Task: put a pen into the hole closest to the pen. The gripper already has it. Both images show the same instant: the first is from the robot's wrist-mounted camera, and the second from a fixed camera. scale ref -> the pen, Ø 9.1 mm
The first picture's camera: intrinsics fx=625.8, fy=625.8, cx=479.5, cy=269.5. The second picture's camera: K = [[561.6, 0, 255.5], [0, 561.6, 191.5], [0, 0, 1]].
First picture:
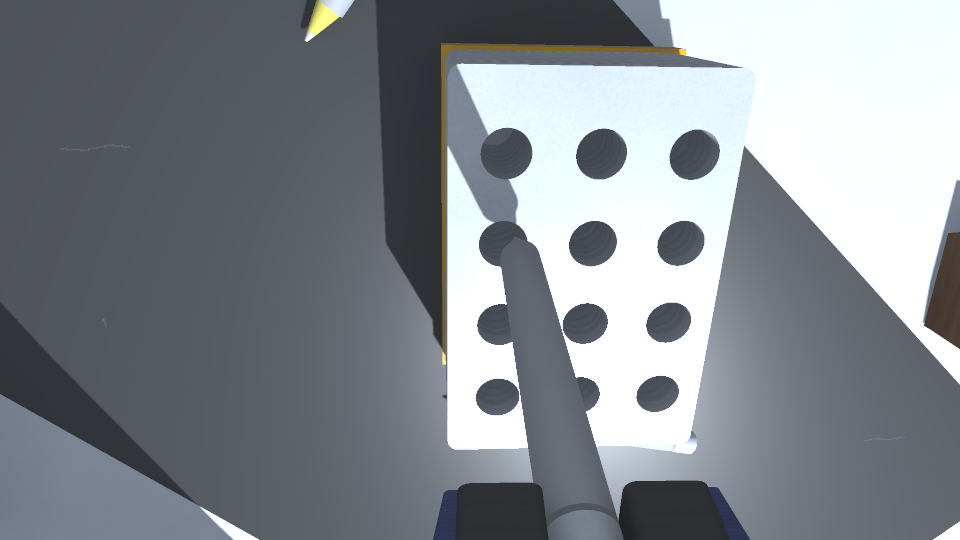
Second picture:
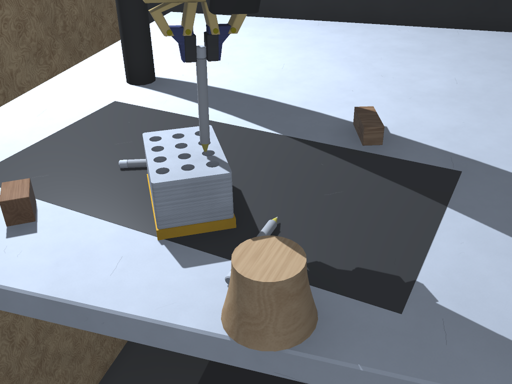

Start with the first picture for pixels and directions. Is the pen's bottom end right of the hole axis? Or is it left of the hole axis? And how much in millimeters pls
Right, 3 mm

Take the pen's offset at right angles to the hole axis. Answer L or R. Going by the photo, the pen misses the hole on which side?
R

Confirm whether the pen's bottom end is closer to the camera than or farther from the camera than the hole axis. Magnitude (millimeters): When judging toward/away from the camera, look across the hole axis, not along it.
Closer, 1 mm

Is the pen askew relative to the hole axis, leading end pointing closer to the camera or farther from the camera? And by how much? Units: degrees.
Closer, 1°

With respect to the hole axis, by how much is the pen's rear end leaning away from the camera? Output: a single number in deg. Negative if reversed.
1

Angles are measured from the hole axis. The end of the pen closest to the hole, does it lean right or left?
It leans right.
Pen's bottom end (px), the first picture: (515, 238)
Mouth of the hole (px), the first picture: (503, 244)
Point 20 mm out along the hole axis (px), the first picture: (512, 277)
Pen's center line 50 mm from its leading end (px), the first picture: (540, 349)
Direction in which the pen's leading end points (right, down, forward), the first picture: [-0.03, -0.42, 0.91]
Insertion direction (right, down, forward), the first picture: [-0.06, -0.39, 0.92]
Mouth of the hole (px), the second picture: (208, 153)
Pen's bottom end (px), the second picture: (205, 154)
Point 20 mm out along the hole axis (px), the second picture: (207, 133)
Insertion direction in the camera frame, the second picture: [0.02, 0.86, 0.52]
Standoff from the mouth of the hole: 0 mm
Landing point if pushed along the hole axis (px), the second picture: (205, 154)
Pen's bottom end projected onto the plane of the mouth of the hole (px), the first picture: (515, 238)

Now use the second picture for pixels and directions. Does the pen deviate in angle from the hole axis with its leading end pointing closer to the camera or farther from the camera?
Closer

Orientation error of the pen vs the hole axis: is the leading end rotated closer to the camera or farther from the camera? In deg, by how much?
Closer, 2°
